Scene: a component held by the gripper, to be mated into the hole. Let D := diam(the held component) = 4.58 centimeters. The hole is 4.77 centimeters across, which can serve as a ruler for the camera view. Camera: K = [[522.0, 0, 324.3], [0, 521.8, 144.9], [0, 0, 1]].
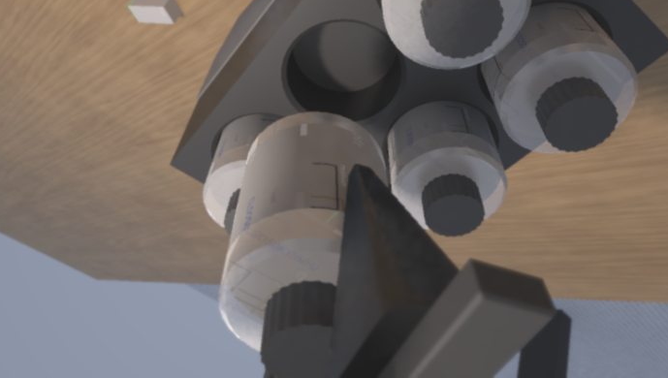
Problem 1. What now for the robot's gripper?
Swing the component's back end 3° to the left and 4° further from the camera, pivoting on its leading end. Move the component 8 mm to the right and 4 mm nearer to the camera. Then push it straight in.
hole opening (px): (343, 78)
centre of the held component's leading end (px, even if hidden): (315, 167)
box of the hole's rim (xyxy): [285, 23, 401, 125]
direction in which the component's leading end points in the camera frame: [0.00, -0.56, 0.83]
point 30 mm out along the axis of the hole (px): (342, 119)
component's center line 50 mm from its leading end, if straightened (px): (304, 291)
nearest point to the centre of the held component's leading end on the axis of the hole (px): (340, 159)
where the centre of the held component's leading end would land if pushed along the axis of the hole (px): (323, 85)
